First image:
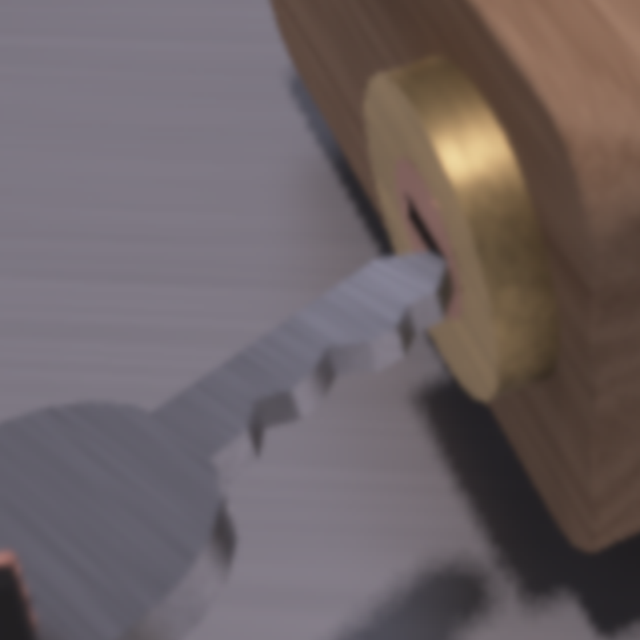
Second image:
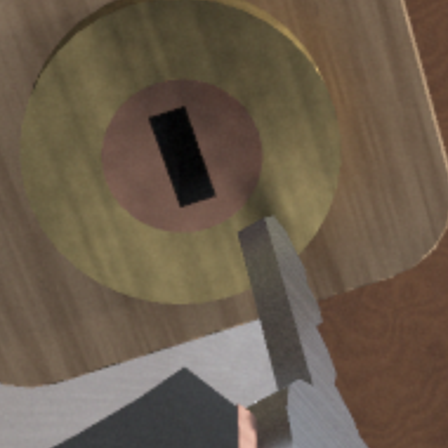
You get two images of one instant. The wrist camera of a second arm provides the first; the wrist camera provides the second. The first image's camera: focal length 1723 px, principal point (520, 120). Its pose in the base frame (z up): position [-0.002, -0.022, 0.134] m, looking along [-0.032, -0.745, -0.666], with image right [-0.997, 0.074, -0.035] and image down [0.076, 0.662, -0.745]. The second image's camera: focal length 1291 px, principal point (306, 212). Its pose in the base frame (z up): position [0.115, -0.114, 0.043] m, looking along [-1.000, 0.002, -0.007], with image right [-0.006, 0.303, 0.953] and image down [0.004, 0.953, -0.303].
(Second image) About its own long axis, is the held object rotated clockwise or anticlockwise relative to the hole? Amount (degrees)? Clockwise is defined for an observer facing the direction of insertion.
14 degrees anticlockwise

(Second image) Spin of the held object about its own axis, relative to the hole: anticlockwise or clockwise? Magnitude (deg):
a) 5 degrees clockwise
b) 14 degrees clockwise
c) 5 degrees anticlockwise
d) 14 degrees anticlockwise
d

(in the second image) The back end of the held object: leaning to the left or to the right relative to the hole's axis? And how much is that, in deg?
4 degrees right

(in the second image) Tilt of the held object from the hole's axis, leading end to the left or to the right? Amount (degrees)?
4 degrees left

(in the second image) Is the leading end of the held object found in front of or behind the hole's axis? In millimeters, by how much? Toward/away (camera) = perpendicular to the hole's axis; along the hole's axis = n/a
7.2 mm behind

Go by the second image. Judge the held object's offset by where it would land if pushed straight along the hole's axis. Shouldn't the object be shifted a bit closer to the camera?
Yes

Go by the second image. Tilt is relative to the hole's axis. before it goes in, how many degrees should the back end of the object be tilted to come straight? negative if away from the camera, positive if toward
+19°

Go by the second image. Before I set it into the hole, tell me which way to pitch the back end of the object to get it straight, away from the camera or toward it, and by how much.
Toward the camera by 19°

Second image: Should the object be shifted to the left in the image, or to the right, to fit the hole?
It should be shifted to the left.

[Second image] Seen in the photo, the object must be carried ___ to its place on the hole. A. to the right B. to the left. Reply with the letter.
B
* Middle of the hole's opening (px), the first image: (428, 238)
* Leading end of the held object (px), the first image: (441, 270)
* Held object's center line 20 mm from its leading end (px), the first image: (231, 418)
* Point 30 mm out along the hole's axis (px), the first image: (68, 364)
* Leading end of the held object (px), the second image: (267, 232)
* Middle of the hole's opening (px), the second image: (182, 157)
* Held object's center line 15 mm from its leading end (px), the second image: (301, 349)
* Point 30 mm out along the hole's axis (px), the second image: (187, 293)
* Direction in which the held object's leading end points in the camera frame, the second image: [-0.20, -0.61, 0.76]
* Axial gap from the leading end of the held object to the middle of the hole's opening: 2.0 mm
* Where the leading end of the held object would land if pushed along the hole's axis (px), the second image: (265, 224)
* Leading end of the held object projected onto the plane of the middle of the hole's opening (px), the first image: (465, 262)
